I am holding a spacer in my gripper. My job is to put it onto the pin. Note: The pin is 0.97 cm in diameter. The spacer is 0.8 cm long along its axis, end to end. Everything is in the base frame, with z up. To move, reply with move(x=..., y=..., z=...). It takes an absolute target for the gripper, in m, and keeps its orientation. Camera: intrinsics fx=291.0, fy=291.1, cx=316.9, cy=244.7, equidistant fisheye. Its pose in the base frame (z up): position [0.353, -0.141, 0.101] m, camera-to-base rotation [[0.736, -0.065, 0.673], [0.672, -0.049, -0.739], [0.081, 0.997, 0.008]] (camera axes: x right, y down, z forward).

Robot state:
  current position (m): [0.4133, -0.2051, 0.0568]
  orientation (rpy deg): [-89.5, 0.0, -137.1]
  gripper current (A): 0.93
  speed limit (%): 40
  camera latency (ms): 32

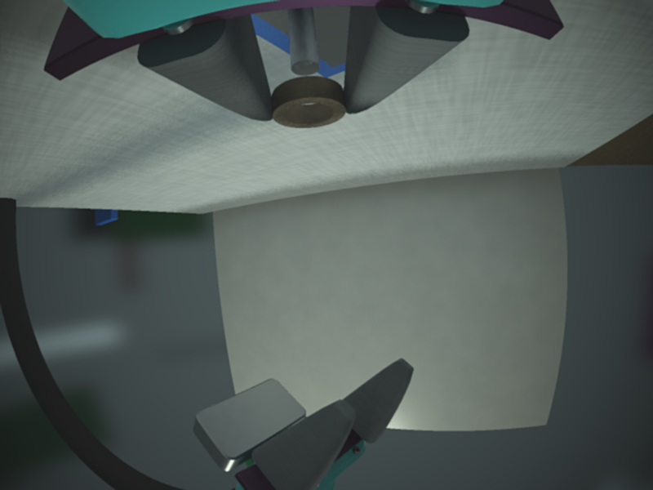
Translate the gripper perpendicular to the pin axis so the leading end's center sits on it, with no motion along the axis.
move(x=0.4135, y=-0.2053, z=0.0568)
